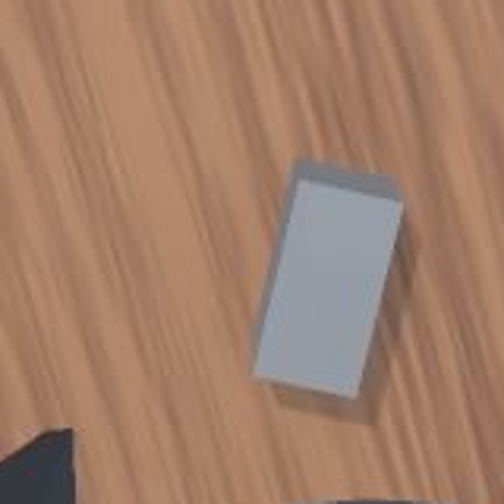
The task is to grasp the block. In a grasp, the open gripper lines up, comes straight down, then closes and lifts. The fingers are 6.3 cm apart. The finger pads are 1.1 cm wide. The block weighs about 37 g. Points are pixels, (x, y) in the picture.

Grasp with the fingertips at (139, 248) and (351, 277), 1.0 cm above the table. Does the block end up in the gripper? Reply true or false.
false
